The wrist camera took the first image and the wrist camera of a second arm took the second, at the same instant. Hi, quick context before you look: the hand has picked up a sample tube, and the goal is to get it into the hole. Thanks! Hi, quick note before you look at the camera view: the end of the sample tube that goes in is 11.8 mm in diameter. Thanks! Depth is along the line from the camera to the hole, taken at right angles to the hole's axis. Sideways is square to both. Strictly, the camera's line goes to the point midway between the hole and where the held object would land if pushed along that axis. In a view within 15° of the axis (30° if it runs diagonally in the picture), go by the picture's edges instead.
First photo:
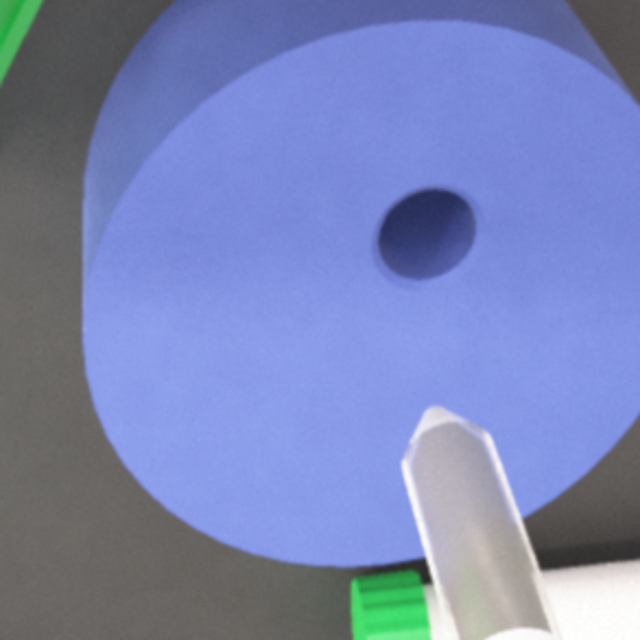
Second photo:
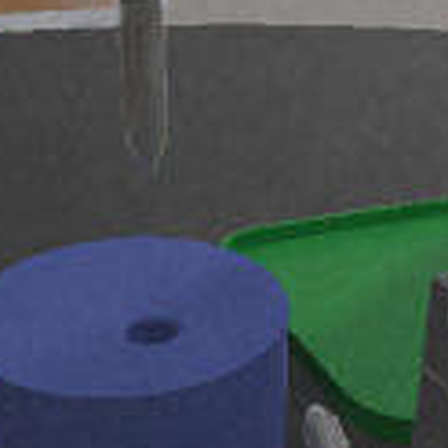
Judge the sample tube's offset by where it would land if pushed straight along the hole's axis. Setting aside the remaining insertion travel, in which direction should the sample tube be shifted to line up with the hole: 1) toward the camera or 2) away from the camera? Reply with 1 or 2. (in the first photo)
1
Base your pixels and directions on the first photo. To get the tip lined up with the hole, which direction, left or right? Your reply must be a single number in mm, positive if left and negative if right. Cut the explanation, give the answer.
-7.2
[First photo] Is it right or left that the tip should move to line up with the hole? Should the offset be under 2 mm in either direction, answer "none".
right
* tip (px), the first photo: (434, 415)
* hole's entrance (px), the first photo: (428, 239)
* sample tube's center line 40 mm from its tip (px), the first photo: (494, 603)
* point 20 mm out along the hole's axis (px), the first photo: (451, 302)
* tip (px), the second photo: (147, 174)
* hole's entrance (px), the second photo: (150, 328)
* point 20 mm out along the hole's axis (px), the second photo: (147, 265)
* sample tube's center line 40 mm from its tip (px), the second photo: (141, 28)
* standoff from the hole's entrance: 44.0 mm
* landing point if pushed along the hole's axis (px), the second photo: (155, 316)
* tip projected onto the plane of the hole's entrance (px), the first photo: (386, 263)
